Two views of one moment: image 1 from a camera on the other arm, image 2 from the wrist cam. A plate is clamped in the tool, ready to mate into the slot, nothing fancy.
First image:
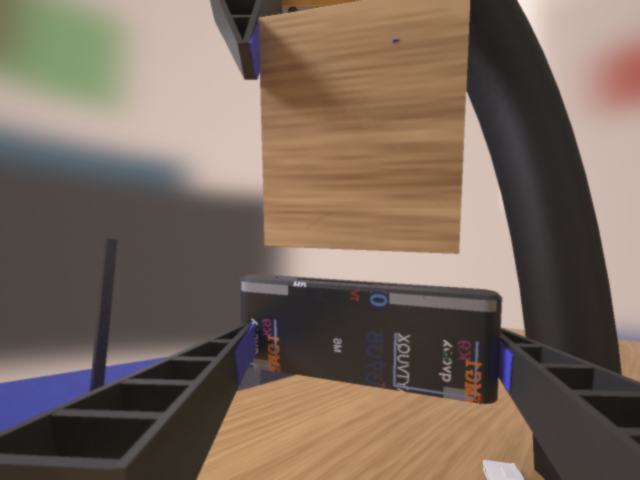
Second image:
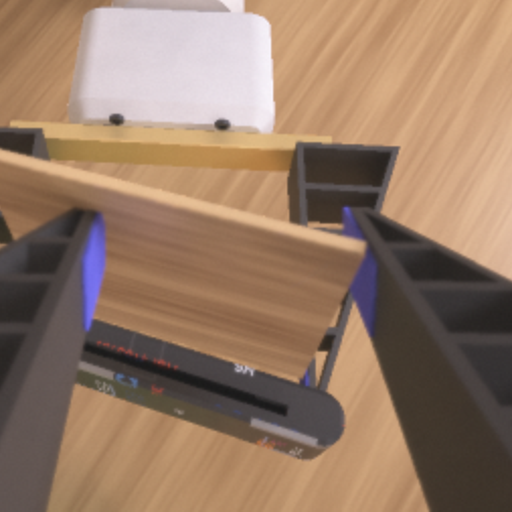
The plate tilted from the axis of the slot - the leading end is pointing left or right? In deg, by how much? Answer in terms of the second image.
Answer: Left, 1°
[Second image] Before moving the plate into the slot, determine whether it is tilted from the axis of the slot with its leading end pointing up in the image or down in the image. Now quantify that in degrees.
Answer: Down, 3°
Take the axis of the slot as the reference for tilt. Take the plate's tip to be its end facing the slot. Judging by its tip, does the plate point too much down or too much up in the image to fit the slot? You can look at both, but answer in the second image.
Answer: down
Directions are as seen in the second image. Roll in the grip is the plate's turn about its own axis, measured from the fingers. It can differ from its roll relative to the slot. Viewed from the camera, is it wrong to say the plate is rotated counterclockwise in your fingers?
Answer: Yes
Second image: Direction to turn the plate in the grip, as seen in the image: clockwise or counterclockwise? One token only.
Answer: counterclockwise
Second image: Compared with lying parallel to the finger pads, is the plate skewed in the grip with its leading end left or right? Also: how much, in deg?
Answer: Left, 1°
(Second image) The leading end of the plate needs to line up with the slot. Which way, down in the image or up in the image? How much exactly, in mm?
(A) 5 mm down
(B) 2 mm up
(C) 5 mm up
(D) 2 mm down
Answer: A
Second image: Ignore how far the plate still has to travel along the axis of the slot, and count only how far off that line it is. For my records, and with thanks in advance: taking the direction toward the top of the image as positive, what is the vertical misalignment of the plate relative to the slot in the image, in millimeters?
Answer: +5 mm
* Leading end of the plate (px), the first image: (354, 249)
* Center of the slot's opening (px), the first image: (361, 283)
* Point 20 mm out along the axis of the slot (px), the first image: (362, 223)
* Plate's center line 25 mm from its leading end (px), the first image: (355, 169)
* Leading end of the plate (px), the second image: (169, 335)
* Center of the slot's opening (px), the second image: (159, 369)
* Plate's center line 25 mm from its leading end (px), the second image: (167, 299)
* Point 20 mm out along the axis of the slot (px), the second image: (155, 350)
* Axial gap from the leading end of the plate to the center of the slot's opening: 12 mm
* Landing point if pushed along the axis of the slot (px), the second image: (170, 346)
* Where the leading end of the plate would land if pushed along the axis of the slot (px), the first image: (354, 286)
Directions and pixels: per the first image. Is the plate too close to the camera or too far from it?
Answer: Too close
